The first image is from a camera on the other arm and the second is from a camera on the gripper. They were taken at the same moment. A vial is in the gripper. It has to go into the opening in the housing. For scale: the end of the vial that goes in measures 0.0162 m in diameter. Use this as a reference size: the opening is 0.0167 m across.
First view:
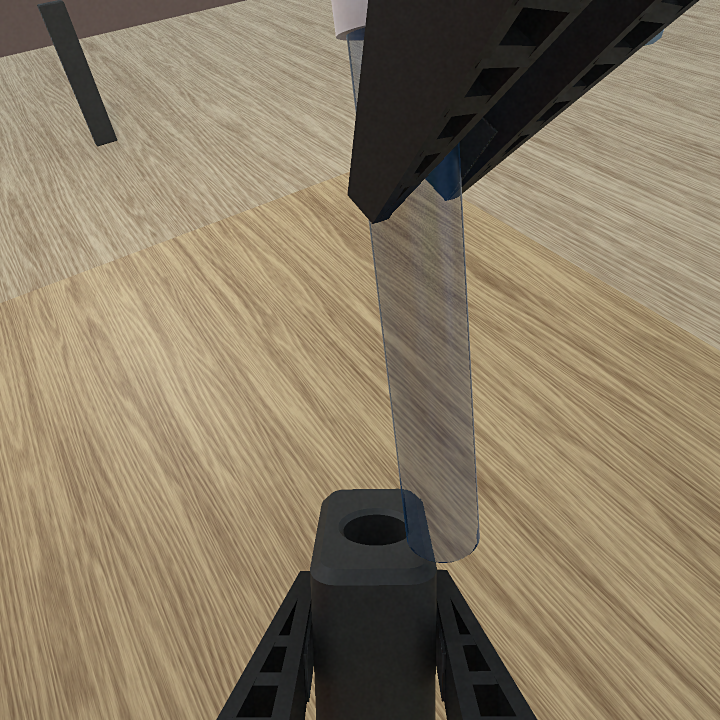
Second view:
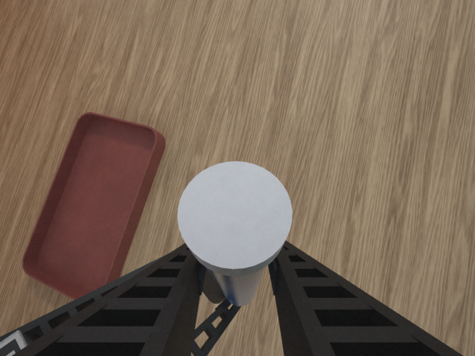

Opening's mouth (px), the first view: [376, 525]
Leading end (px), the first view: [443, 538]
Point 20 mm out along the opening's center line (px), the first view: [374, 451]
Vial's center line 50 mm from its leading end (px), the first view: [425, 330]
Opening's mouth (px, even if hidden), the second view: [241, 249]
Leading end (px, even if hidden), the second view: [239, 288]
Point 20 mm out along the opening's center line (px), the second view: [250, 237]
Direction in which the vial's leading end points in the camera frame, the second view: [0.02, 0.48, 0.88]
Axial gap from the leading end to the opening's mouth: 6 mm
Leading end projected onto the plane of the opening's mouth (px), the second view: [237, 290]
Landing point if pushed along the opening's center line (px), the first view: [442, 561]
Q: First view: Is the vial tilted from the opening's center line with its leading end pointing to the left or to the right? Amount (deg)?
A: Right, 5.2°
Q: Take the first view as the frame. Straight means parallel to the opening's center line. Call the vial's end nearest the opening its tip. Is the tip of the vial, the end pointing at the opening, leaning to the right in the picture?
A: Yes
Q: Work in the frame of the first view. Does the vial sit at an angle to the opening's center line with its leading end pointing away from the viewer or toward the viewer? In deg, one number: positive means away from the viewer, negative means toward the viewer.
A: 12.5
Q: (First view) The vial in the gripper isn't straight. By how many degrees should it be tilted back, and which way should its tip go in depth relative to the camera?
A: 12.5°, tip toward the camera
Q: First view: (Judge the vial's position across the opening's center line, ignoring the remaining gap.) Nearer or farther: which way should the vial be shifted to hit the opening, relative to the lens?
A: Farther
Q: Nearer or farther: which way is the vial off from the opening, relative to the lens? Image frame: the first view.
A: Nearer
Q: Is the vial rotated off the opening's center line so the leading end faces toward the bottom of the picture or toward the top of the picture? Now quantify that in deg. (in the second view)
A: Up, 3.6°
